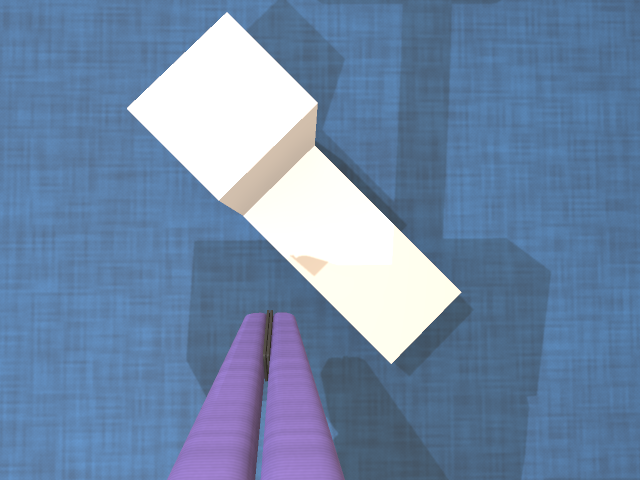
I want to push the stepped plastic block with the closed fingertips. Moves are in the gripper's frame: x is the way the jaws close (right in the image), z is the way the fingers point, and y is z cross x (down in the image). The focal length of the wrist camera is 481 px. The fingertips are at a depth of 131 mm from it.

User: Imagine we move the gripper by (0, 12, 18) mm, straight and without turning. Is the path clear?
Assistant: Yes.

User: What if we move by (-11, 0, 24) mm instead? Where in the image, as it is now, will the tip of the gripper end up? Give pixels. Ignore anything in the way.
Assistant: (240, 269)

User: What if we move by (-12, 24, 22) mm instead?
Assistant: (242, 332)

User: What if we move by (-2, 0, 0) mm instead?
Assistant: (264, 323)

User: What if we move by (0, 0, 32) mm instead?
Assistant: (276, 255)
